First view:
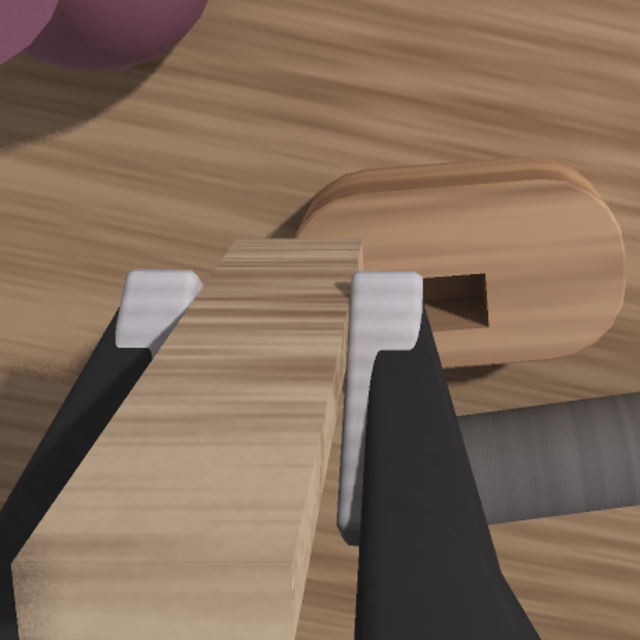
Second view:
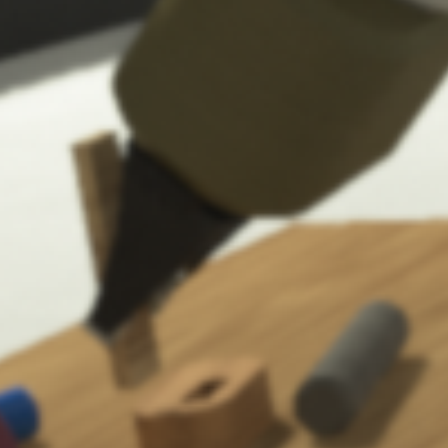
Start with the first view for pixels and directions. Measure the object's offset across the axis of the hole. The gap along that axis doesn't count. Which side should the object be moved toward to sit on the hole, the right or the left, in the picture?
right
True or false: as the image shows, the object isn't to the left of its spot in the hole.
False
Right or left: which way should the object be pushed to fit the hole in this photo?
It should be pushed to the right.
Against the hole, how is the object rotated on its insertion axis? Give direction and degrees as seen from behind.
Clockwise 5°
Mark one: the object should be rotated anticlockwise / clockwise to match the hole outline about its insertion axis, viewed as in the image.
anticlockwise
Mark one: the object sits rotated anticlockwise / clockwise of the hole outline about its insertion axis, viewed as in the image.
clockwise
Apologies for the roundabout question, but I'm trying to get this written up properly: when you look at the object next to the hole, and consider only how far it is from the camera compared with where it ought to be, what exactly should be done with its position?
Move it farther from the camera
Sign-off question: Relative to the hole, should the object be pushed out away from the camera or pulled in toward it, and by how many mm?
Out away from the camera, 6.4 mm
